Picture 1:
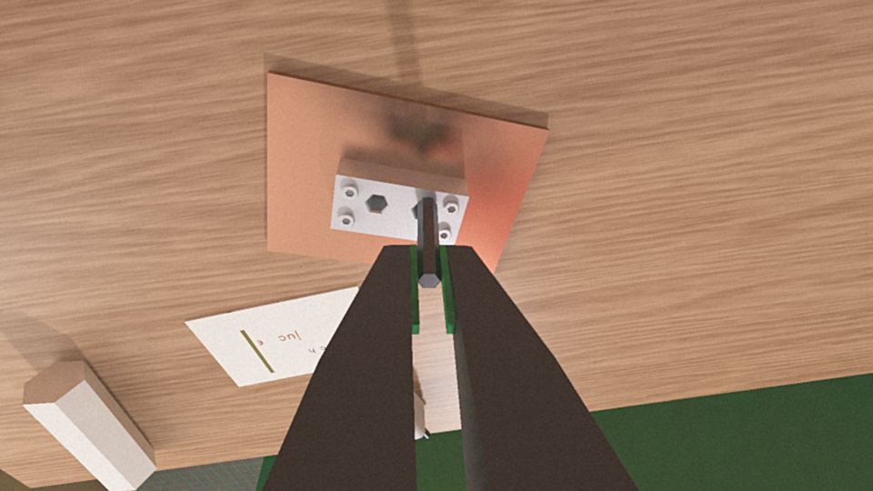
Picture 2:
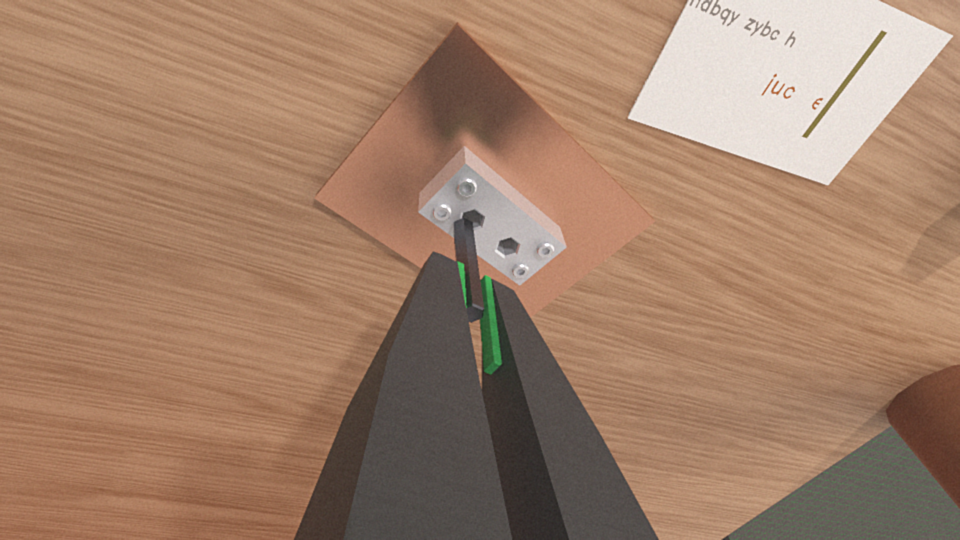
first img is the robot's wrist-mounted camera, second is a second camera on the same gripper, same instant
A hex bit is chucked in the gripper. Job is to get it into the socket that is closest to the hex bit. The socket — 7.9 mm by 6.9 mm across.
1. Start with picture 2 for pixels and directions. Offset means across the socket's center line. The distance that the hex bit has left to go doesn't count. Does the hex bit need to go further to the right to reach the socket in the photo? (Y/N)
Y

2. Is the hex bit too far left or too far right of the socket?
left

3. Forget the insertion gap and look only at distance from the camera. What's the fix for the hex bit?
Move it toward the camera.

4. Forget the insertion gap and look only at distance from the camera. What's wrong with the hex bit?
Too far from the camera.

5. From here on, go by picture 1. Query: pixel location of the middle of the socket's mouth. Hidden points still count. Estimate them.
[423, 211]

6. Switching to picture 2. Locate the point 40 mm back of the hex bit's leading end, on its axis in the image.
[471, 308]

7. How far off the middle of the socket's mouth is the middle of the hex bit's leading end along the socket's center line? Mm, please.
0 mm

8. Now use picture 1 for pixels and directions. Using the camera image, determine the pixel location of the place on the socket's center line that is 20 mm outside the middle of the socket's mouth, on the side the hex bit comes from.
[425, 243]

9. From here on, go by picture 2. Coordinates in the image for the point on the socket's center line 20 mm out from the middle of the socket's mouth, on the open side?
[474, 255]

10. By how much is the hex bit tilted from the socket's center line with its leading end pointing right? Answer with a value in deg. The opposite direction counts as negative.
-2

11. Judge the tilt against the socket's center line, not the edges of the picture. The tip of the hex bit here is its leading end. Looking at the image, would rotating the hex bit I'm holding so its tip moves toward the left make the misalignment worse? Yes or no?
Yes

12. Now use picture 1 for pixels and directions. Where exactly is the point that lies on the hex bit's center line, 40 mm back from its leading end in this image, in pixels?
[429, 275]

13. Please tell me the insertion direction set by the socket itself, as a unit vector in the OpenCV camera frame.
[-0.07, -0.61, 0.79]

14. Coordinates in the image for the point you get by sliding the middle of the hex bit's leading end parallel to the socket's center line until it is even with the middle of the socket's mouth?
[427, 203]

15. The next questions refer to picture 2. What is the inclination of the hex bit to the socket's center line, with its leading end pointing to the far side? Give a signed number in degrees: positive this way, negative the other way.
-1

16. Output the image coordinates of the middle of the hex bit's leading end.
[462, 225]

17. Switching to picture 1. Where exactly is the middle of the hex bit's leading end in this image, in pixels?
[427, 204]

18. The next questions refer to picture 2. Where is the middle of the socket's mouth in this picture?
[471, 220]

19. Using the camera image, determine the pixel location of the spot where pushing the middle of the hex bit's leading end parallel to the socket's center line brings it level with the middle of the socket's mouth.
[462, 225]

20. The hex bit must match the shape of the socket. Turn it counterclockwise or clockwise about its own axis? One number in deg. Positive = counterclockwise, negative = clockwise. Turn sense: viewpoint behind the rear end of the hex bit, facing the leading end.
-10
